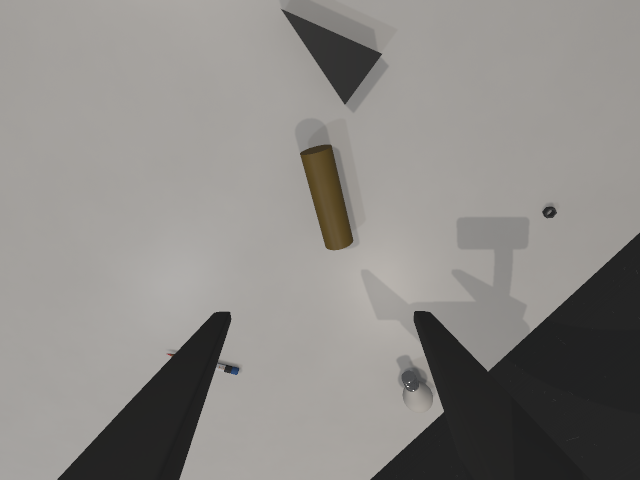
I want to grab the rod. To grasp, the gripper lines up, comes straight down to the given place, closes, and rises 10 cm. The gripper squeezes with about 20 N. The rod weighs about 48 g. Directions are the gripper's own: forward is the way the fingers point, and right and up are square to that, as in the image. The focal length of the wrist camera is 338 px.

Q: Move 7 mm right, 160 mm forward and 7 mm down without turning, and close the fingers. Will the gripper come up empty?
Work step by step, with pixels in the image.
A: Open fingertips: (284, 202) and (376, 201)
Their height above the table: 24 mm
Way in: clear.
The fingers overlap it by 3 mm from their tips.
They meet a corner or a slope.
That's too steep for friction to hold.
Answer: Yes
